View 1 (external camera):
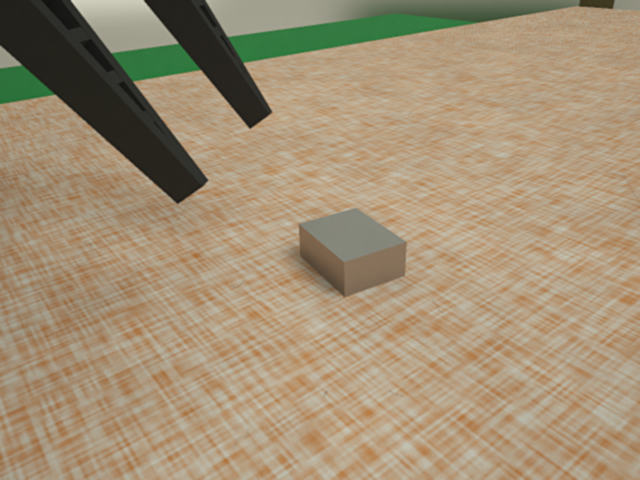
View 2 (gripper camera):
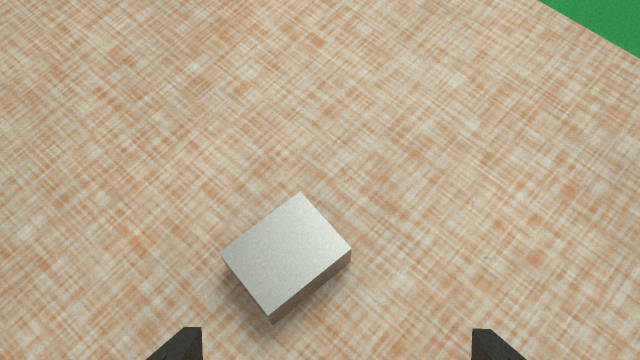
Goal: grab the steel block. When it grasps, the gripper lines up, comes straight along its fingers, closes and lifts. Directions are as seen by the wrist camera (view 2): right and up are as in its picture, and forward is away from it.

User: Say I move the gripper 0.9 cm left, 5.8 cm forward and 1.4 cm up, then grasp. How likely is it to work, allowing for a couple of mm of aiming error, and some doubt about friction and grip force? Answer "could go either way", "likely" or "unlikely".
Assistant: likely

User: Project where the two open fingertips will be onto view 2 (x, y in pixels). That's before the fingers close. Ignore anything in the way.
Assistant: [210, 257] and [399, 257]

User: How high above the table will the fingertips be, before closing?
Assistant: 0.7 cm
